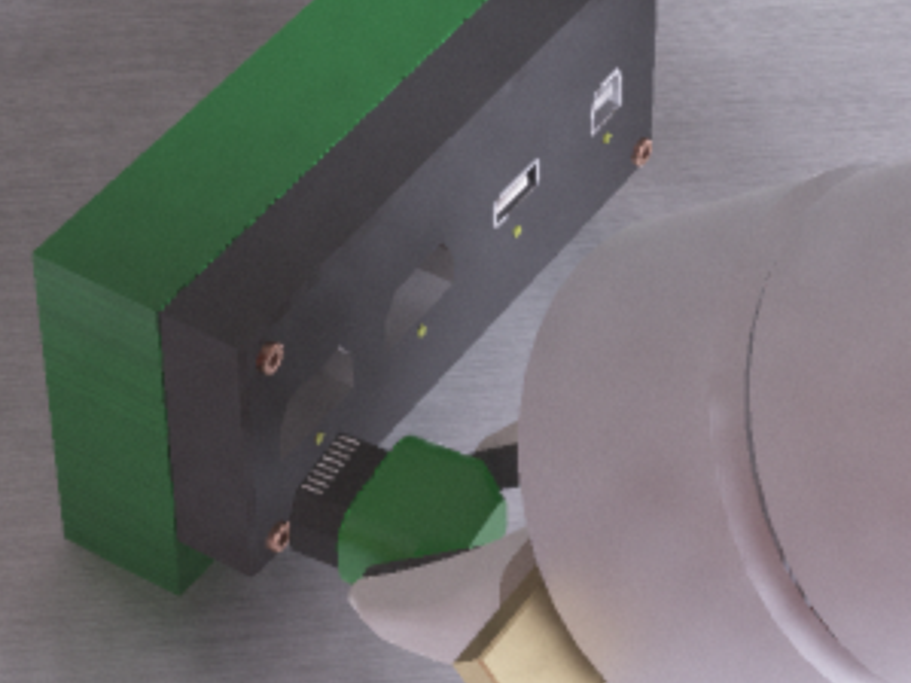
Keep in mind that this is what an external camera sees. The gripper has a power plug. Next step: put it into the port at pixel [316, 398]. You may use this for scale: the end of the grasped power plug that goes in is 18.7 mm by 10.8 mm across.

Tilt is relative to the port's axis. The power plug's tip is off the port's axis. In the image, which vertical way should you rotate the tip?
Up

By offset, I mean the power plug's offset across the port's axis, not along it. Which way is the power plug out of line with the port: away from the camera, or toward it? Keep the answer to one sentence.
It is out of line toward the camera.

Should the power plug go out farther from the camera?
Yes

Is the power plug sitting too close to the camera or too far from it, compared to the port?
Too close

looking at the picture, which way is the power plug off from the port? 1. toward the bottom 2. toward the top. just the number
1

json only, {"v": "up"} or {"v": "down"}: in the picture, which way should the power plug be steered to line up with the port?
{"v": "up"}

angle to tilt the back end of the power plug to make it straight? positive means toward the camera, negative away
+4°
